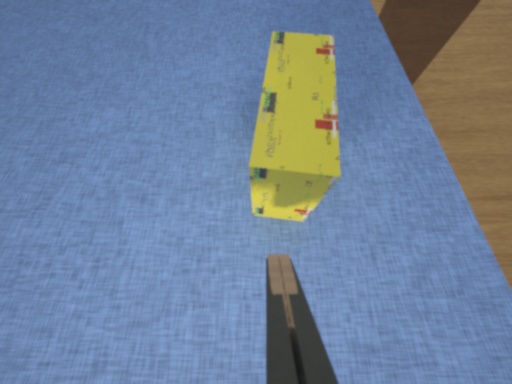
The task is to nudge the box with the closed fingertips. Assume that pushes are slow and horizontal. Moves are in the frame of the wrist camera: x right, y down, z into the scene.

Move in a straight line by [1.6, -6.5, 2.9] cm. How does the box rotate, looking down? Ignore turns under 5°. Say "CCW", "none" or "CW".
none

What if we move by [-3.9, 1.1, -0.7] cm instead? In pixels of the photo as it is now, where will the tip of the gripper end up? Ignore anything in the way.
[193, 298]

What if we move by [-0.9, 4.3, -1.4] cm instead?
[260, 381]

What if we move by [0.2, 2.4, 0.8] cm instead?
[279, 306]
